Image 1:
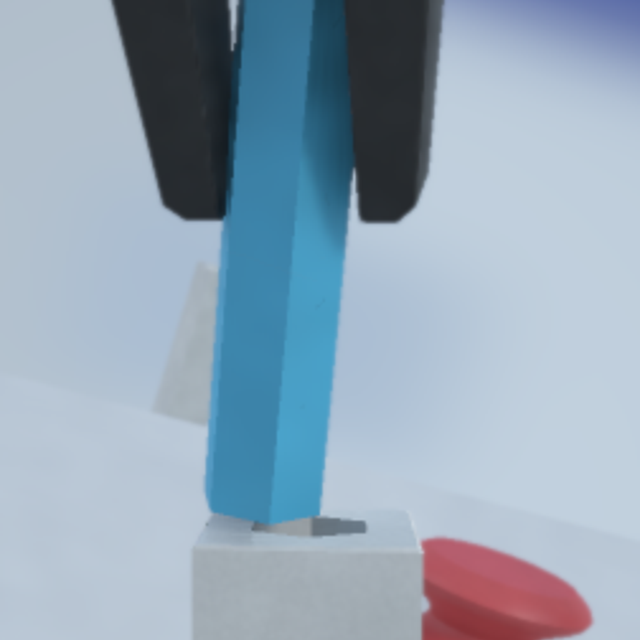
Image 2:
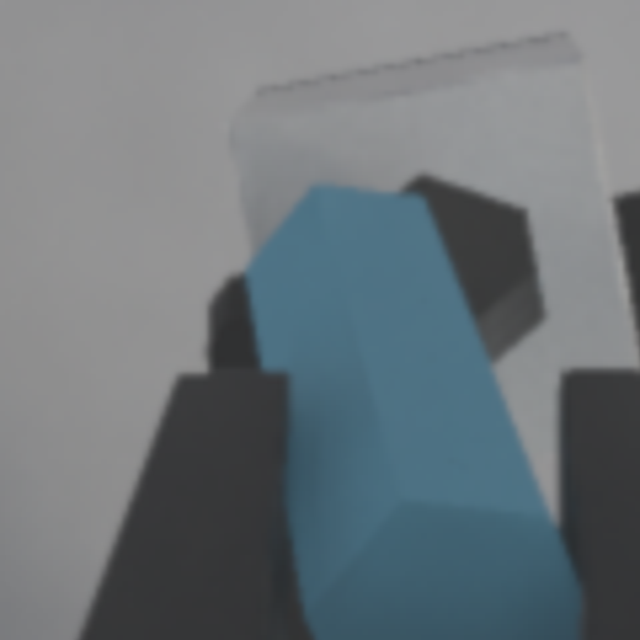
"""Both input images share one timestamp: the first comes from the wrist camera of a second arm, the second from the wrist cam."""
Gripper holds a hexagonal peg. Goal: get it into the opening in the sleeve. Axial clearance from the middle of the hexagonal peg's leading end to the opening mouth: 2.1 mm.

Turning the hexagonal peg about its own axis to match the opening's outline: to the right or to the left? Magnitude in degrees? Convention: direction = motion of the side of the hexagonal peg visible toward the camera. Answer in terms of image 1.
Left, 11°
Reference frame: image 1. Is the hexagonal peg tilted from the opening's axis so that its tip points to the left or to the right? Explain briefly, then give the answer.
Tip at (261, 502)
30 mm back along its center line: (286, 200)
If it were straight, that would be at (262, 196)
The difference has a component of 24.0 px to the right
At about 10.5 px/mm, that's 24.0 / 10.5 = 2.3 mm
Its tail end leans asin(2.3 / 30) = 4° that way, so its tip points to the left
Final answer: Left
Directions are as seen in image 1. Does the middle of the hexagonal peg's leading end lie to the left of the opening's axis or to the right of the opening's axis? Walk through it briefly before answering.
Tip at (261, 502), opening at (309, 526)
Gap along the axis ≈ 2.1 mm
Pushed straight in, it lands at (261, 523)
Its miss has a component of 48.5 px to the left
Scale that way ≈ 9.98 px/mm
Offset = 48.5 / 9.98 = 4.9 mm
Final answer: Left
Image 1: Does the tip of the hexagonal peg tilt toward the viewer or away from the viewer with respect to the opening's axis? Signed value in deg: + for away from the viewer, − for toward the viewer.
+11
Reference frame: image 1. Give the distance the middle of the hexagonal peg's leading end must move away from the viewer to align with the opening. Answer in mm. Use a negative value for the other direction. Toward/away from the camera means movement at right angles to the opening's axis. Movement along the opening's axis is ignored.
-1.4
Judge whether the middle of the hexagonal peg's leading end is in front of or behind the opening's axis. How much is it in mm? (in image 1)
Behind, 1.4 mm
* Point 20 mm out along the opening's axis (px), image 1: (311, 323)
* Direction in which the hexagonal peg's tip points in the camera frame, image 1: [-0.08, 0.93, 0.35]
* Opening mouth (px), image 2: (441, 282)
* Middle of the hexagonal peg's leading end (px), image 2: (353, 280)
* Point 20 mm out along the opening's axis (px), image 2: (439, 330)
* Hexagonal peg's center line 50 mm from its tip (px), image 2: (451, 617)
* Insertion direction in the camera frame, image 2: [-0.01, -0.05, 1.00]
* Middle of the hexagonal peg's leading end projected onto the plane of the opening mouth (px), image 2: (355, 276)
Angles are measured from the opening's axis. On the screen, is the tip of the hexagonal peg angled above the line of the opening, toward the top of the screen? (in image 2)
Yes
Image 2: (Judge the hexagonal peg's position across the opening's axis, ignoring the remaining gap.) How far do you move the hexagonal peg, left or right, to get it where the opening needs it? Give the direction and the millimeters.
5.1 mm right
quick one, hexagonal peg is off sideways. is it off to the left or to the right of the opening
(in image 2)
to the left
